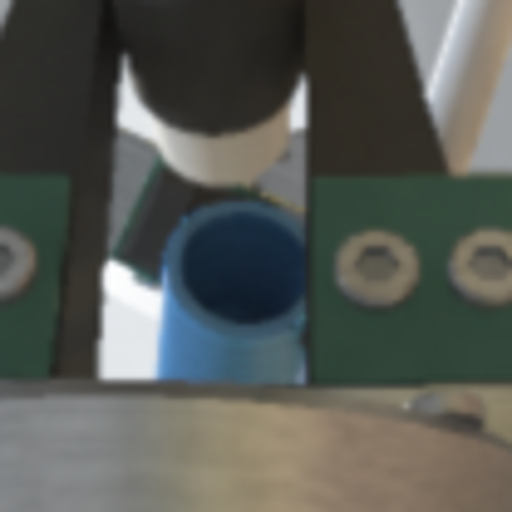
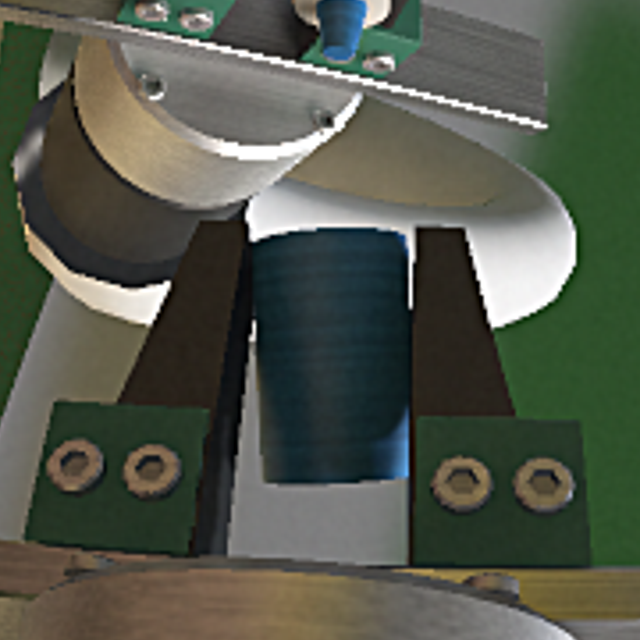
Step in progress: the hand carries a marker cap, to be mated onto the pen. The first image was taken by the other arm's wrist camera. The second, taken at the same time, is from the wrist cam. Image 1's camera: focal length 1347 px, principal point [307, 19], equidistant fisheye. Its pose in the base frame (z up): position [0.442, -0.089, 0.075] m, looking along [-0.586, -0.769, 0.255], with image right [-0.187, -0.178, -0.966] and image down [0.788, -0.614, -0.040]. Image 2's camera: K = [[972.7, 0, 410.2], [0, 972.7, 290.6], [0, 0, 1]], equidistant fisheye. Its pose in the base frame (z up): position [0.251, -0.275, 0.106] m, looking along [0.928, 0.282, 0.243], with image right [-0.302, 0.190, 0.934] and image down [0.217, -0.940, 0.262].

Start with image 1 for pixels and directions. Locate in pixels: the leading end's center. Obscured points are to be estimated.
[245, 267]
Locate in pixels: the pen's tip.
[226, 164]
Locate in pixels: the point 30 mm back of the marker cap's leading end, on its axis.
[226, 370]
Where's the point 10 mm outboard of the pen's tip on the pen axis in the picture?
[230, 208]
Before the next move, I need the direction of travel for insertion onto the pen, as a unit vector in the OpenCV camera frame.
[0.00, -0.60, -0.80]
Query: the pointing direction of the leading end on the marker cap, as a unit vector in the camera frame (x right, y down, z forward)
[0.13, -0.65, -0.75]
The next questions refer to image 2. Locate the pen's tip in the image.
[339, 53]
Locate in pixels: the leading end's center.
[329, 240]
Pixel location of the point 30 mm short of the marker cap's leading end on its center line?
[341, 472]
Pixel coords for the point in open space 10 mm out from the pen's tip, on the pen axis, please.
[335, 117]
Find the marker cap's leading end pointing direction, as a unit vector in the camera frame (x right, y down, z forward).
[-0.06, -0.99, 0.10]
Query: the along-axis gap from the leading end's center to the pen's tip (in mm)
28 mm
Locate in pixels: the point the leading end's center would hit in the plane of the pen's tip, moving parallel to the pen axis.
[338, 47]
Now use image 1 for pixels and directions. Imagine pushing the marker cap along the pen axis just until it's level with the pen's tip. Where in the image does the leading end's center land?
[234, 151]
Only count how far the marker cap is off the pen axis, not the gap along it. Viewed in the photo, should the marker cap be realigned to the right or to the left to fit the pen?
Left
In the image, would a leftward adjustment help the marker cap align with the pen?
Yes
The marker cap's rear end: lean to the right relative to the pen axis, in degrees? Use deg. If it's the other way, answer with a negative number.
-8
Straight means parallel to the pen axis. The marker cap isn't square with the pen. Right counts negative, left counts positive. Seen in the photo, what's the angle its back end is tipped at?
8°
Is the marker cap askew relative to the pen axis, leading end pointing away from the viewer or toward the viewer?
away
